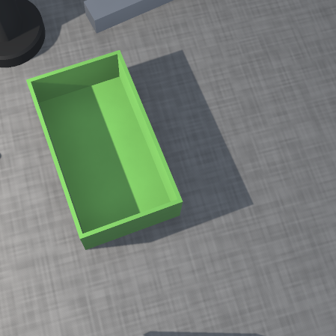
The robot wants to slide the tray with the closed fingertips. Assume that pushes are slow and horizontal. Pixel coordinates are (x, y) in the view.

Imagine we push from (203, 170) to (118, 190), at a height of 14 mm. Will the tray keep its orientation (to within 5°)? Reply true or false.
false
